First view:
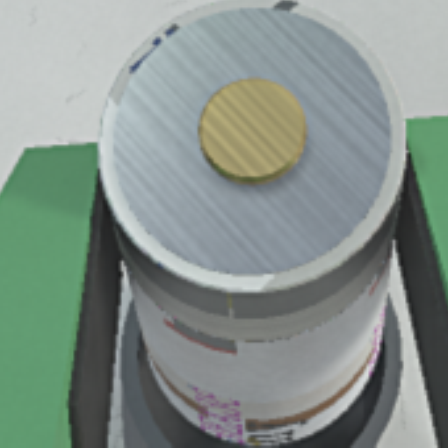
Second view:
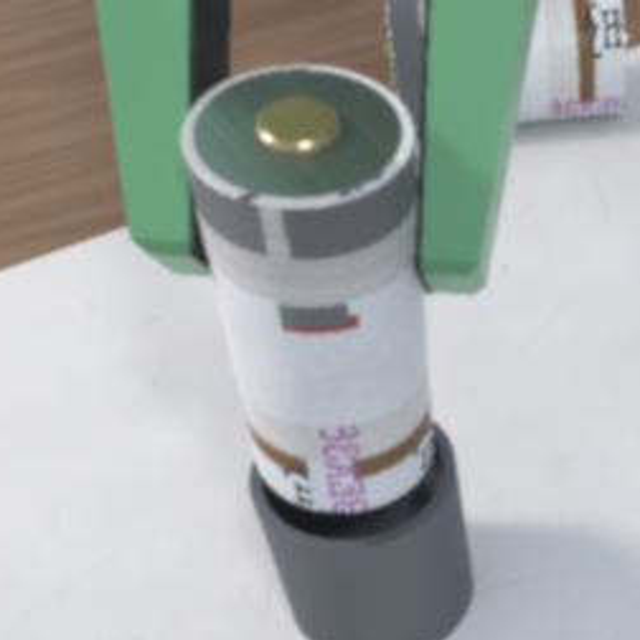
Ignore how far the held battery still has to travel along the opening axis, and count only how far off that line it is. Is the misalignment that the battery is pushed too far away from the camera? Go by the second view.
No
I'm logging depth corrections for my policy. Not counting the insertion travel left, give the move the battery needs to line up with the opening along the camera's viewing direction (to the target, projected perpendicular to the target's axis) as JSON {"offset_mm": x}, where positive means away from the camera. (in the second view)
{"offset_mm": 2}
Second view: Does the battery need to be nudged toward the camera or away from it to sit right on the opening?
Away from it
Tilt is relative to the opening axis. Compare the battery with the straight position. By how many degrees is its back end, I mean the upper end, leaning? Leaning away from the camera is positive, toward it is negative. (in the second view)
-3°
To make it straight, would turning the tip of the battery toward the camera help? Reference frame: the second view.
Yes
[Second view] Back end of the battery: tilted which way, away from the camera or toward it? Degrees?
Toward the camera, 3°
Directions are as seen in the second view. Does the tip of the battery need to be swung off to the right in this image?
Yes.
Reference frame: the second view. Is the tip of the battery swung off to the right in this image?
No.
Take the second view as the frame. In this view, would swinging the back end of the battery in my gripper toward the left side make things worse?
No
